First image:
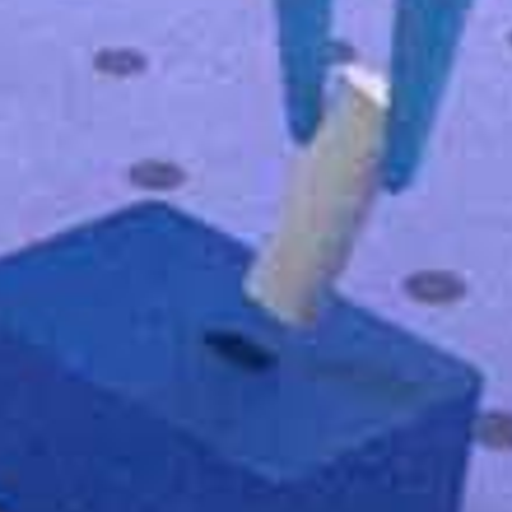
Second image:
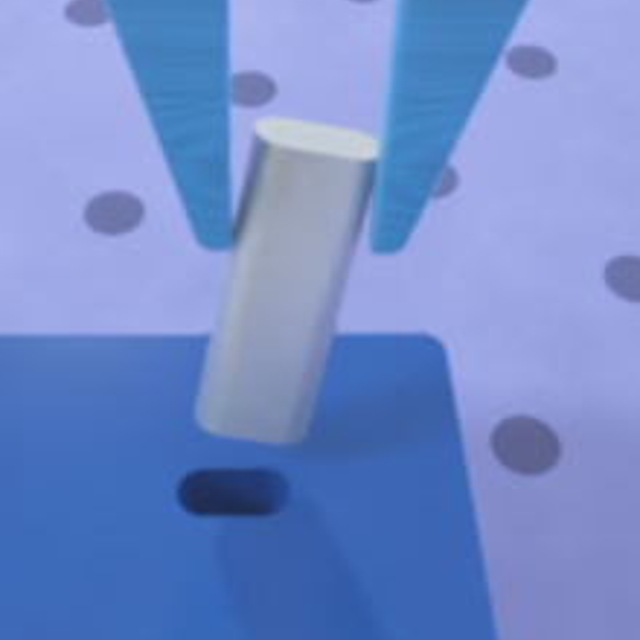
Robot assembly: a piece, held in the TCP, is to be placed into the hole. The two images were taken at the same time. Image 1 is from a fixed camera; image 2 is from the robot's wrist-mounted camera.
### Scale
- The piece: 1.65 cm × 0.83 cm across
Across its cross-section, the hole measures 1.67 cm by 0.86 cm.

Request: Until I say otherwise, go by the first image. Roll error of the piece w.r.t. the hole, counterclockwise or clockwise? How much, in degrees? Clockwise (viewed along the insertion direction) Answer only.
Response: clockwise, 2 degrees
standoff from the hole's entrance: 8.4 mm
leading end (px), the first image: (279, 305)
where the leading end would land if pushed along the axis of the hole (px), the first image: (273, 345)
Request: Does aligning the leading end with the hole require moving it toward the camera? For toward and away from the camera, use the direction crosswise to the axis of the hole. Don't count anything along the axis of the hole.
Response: yes
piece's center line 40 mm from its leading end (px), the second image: (308, 179)
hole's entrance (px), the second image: (233, 491)
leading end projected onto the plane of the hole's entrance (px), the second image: (250, 456)
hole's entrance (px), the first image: (240, 350)
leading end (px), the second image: (251, 421)
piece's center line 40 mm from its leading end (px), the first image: (368, 120)
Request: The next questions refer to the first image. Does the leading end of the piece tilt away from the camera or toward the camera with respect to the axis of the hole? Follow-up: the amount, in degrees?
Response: toward, 3 degrees
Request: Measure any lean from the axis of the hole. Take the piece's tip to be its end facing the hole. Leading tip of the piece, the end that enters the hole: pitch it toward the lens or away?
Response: Away
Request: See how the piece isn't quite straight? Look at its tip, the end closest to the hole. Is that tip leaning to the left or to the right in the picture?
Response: Left
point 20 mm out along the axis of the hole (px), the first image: (254, 253)
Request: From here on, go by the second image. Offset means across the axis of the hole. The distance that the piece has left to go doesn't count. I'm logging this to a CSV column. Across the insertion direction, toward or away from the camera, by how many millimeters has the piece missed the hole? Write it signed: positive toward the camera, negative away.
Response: -6.3
